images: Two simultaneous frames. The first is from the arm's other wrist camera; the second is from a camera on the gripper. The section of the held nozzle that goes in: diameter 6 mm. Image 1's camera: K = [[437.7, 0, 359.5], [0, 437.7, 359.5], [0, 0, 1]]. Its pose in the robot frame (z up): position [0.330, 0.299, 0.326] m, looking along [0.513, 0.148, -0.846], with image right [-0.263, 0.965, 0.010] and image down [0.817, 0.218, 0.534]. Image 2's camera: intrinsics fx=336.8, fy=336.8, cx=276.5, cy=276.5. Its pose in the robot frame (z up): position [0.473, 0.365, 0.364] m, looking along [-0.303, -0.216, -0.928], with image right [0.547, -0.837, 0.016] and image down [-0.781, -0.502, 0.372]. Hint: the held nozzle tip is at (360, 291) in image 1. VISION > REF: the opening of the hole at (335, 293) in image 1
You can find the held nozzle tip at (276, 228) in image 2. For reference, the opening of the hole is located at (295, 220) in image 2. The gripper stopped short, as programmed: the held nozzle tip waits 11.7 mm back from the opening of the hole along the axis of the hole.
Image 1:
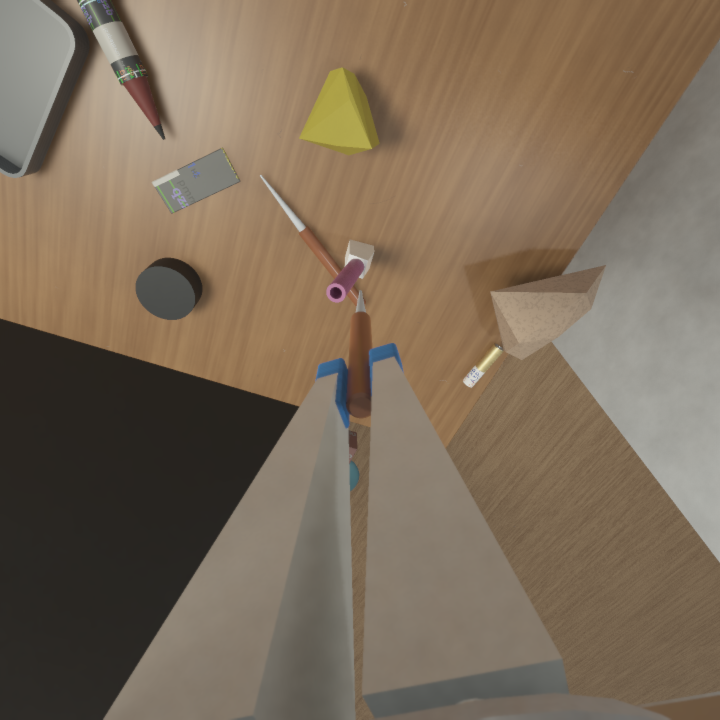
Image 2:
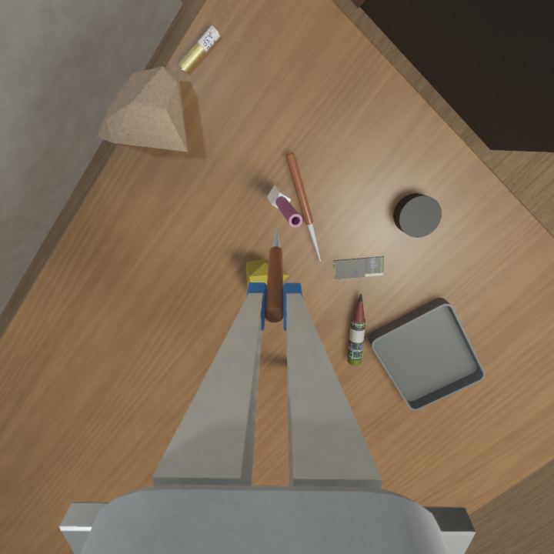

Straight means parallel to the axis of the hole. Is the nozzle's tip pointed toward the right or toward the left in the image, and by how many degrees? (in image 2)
Toward the right, 13°
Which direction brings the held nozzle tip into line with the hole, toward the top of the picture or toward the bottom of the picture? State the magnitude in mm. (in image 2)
up, 0.8 mm
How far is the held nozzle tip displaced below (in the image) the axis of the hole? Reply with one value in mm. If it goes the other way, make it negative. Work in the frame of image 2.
0.8
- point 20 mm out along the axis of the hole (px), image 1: (326, 305)
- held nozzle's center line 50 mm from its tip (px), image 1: (360, 323)
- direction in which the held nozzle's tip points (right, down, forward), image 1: [0.00, -0.43, 0.90]
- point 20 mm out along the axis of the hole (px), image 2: (302, 229)
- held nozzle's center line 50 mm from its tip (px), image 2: (275, 254)
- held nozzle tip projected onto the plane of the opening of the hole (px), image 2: (273, 223)
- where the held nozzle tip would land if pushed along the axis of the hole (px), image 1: (364, 284)
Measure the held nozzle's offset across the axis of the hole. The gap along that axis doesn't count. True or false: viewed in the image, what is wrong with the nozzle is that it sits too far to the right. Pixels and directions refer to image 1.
True
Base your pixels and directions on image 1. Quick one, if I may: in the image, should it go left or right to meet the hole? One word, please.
left
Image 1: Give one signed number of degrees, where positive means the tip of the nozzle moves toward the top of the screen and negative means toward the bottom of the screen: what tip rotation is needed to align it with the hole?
3
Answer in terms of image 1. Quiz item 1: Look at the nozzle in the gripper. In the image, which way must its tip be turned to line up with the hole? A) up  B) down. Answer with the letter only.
A
